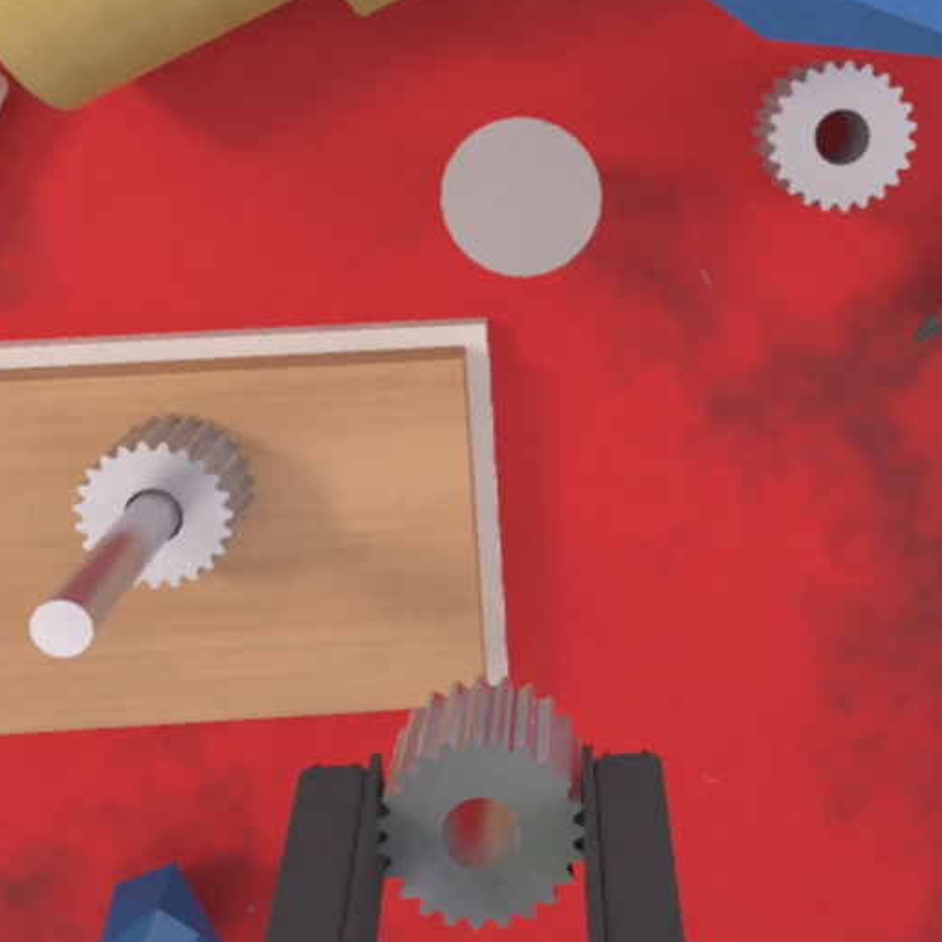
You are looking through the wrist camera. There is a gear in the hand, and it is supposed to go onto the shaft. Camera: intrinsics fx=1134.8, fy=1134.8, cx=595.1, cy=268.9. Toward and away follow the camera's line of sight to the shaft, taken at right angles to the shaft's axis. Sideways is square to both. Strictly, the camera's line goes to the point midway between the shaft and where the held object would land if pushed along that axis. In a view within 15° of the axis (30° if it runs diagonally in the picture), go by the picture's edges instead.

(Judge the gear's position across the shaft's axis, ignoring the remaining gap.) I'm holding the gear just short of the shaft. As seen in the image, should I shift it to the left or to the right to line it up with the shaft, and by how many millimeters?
To the left, 53.8 mm

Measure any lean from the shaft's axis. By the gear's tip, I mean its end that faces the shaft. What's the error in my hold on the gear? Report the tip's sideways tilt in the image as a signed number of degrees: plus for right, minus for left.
2°

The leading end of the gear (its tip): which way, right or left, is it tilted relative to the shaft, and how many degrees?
Right, 2°

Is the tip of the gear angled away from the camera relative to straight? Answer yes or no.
yes

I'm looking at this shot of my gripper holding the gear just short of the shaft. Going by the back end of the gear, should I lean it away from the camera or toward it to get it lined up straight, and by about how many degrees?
Away from the camera, 3°
